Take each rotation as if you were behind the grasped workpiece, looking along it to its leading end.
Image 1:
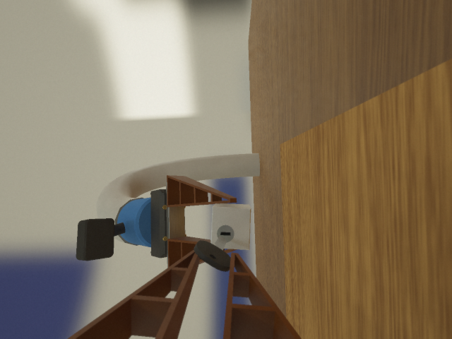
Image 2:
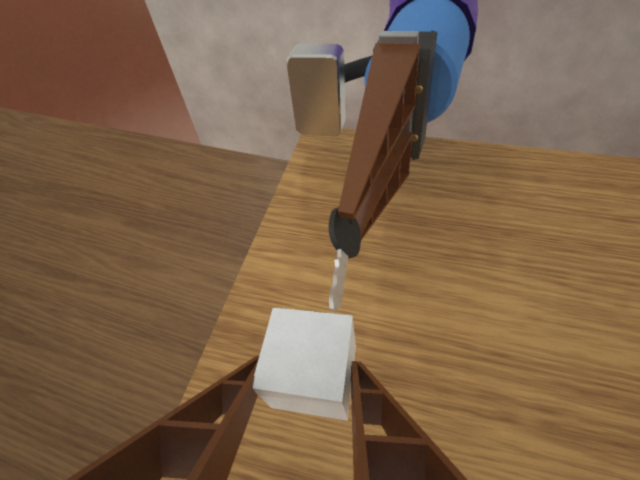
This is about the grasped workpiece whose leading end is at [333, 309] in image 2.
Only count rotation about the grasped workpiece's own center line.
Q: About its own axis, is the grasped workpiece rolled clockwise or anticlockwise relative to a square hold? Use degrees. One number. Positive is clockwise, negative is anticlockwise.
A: 27

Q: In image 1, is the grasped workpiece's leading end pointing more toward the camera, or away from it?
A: Away
